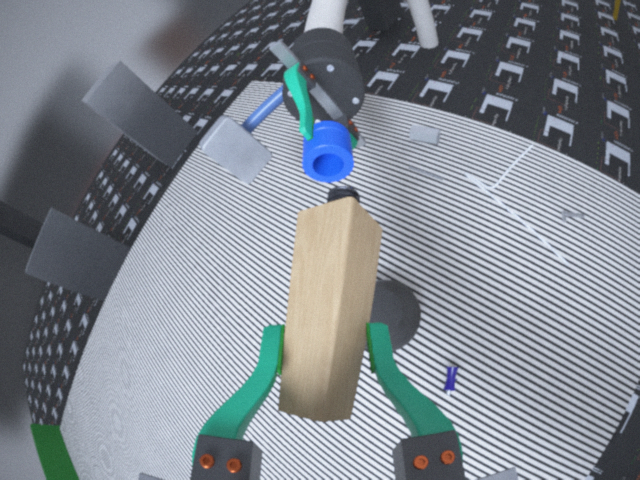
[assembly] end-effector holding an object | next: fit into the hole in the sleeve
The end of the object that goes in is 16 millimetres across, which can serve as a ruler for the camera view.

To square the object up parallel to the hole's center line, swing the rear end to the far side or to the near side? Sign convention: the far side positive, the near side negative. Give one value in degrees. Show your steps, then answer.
If it were straight, the object would be seen about 49° from end-on
It's seen about 54° from end-on
Its rear end leans 54 - 49 = 5° to the far side, so its tip points to the near side
Answer: -5

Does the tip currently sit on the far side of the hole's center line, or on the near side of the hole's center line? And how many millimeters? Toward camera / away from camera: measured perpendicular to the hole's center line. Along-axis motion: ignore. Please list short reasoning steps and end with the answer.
Tip at (343, 195), hole at (328, 165)
Gap along the axis ≈ 28.0 mm
Pushed straight in, it lands at (340, 156)
Its miss has a component of 7.8 px to the near side
Scale that way ≈ 1.35 px/mm
Offset = 7.8 / 1.35 = 5.8 mm
Answer: 5.8 mm to the near side

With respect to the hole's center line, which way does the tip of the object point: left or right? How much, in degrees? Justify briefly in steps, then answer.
Tip at (343, 195)
50 mm back along its center line: (331, 297)
If it were straight, that would be at (350, 293)
The difference has a component of 19.5 px left
At about 2.55 px/mm, that's 19.5 / 2.55 = 7.6 mm
Its rear end leans asin(7.6 / 50) = 9° that way, so its tip points right
Answer: 9° right

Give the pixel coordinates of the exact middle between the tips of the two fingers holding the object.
(325, 326)

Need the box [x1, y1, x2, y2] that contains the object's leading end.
[328, 185, 358, 203]

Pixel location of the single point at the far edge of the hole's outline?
(329, 176)

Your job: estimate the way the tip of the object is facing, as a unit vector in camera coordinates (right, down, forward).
[0.14, -0.89, 0.44]
